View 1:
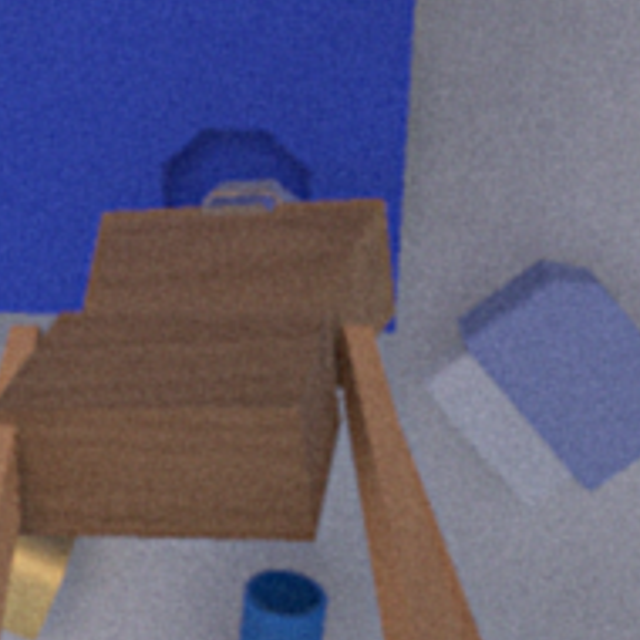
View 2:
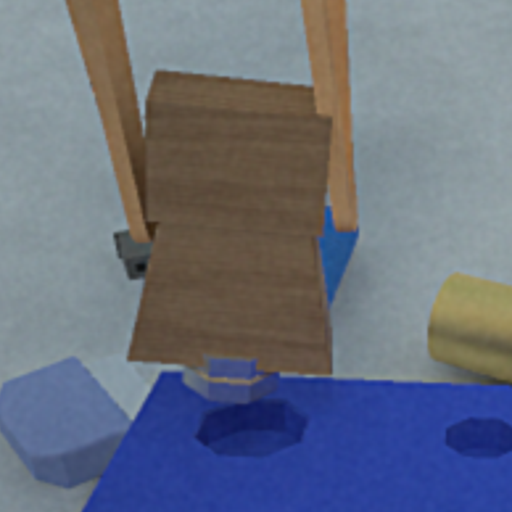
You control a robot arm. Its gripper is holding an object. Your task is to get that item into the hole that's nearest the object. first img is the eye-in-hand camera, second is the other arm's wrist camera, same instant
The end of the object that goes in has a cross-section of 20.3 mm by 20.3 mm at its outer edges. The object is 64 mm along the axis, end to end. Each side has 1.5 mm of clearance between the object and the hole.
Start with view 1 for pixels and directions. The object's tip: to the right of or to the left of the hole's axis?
right
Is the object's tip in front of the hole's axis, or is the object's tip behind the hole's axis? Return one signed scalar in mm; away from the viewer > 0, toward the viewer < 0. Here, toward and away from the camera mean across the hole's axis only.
1.7
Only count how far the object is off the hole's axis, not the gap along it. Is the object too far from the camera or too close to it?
Too far from the camera, by 1.7 mm.
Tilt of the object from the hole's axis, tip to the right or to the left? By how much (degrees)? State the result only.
8.0° right
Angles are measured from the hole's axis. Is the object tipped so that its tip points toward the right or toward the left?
Its tip points toward the right.
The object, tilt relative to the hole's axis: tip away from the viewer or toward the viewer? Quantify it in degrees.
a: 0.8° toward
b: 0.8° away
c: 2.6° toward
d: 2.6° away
d
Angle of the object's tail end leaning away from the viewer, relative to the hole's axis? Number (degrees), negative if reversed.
-2.6
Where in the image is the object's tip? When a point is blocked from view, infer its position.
[256, 241]
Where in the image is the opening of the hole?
[235, 198]
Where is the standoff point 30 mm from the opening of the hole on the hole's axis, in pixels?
[222, 287]
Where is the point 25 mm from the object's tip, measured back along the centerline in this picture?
[223, 312]
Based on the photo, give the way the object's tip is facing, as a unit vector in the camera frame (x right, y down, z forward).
[0.24, -0.26, 0.93]
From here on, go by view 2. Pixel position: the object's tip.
[232, 377]
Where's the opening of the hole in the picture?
[251, 426]
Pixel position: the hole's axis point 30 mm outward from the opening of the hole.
[240, 303]
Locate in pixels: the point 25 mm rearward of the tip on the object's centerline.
[235, 277]
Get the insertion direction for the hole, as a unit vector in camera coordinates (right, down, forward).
[0.00, 0.84, 0.54]
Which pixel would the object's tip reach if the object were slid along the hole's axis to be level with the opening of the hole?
[236, 420]
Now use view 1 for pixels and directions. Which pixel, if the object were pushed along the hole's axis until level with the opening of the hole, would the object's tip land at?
[259, 210]
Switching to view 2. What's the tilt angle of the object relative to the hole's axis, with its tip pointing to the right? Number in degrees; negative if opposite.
-6.6
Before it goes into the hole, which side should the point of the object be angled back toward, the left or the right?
It should be angled back toward the right.
